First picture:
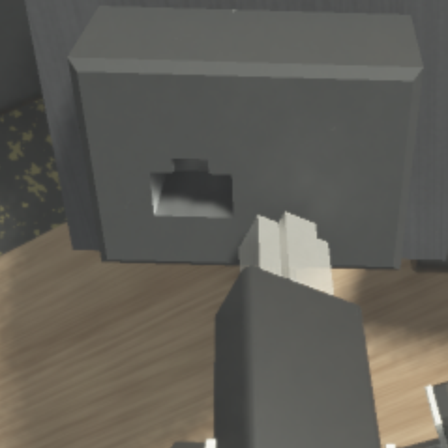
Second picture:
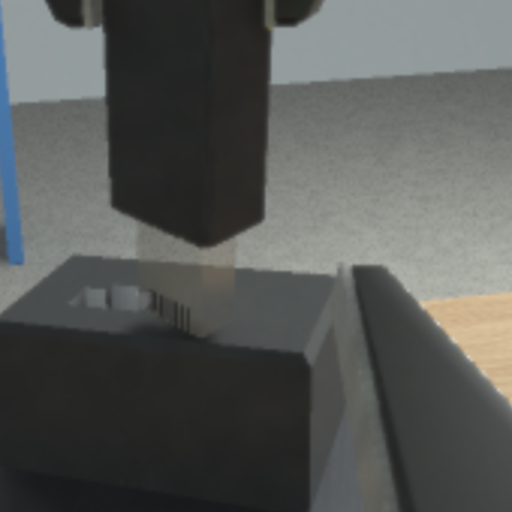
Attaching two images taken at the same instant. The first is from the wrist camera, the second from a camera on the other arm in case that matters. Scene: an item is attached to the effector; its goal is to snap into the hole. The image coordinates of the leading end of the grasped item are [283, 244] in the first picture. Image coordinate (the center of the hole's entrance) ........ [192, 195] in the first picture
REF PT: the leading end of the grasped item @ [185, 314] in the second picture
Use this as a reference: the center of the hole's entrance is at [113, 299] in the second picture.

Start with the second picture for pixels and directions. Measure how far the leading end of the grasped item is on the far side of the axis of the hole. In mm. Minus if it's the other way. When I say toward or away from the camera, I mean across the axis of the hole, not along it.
-10.9
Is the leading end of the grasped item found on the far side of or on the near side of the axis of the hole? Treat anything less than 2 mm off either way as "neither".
near side
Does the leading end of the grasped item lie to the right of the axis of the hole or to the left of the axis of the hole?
right
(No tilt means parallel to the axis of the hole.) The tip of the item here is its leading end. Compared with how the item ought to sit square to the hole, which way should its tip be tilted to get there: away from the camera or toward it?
Toward it
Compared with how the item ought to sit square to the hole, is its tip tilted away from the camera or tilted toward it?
Away from the camera
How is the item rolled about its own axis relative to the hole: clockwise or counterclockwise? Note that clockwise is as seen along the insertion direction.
clockwise
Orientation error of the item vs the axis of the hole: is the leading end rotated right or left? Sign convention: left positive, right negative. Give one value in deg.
1
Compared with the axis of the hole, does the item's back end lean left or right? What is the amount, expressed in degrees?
1° right
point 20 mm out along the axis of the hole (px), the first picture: [175, 268]
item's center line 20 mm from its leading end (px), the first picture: [289, 336]
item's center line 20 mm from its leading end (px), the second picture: [185, 180]
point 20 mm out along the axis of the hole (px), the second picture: [105, 168]
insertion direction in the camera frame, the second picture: [0.04, 0.94, 0.34]
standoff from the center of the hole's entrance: 1.7 mm
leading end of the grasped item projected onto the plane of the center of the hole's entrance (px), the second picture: [186, 325]
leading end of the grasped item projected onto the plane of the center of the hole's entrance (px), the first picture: [283, 238]
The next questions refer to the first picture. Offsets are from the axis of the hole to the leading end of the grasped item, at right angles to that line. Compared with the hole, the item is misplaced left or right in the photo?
Right
